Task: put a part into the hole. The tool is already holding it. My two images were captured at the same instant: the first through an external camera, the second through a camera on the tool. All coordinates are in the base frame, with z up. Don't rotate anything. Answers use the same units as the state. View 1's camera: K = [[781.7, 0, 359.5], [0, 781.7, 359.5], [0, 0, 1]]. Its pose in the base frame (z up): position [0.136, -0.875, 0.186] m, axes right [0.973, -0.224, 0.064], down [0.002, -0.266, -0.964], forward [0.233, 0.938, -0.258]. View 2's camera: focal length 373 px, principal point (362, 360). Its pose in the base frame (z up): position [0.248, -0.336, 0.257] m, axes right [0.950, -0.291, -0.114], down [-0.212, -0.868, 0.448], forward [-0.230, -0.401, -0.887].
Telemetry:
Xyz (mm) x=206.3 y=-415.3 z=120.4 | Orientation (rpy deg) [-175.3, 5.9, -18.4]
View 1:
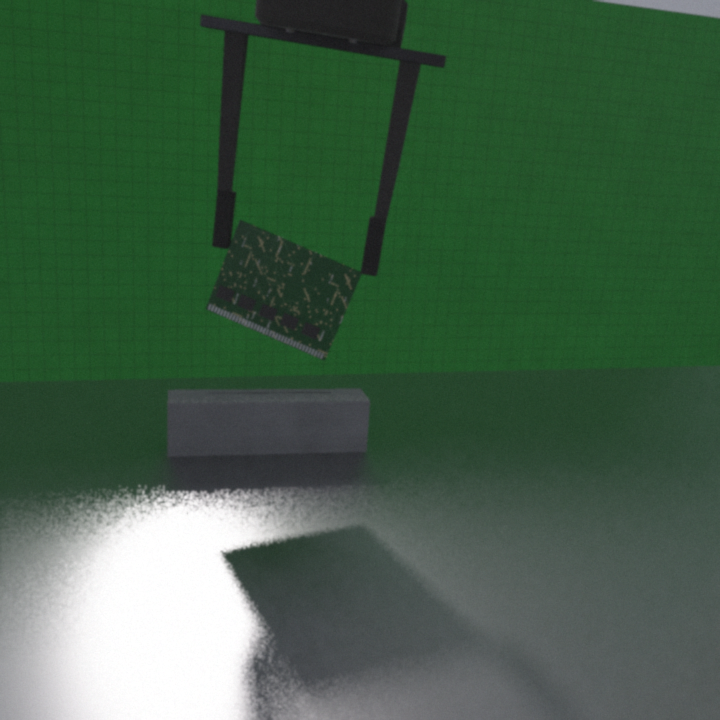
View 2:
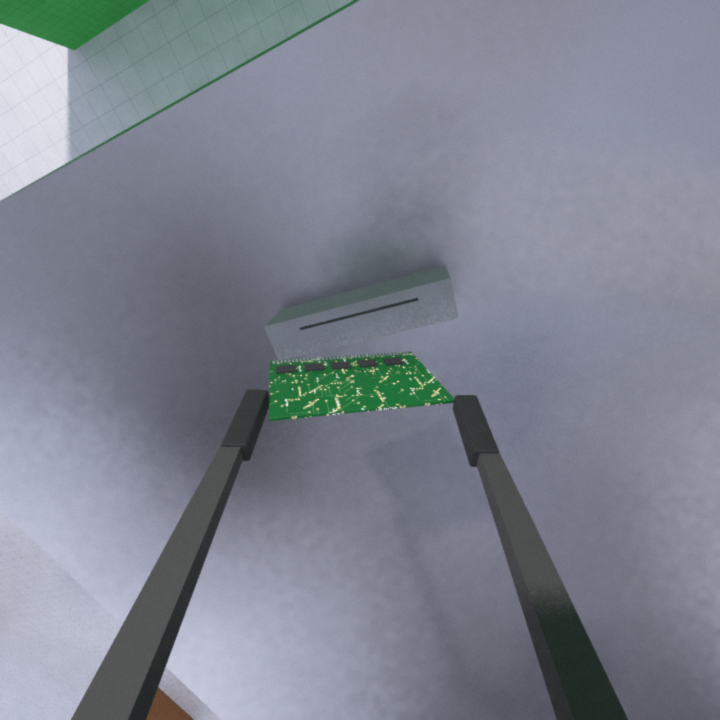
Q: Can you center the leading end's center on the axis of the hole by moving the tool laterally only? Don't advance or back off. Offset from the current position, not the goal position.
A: x=5.5 y=9.4 z=0.0
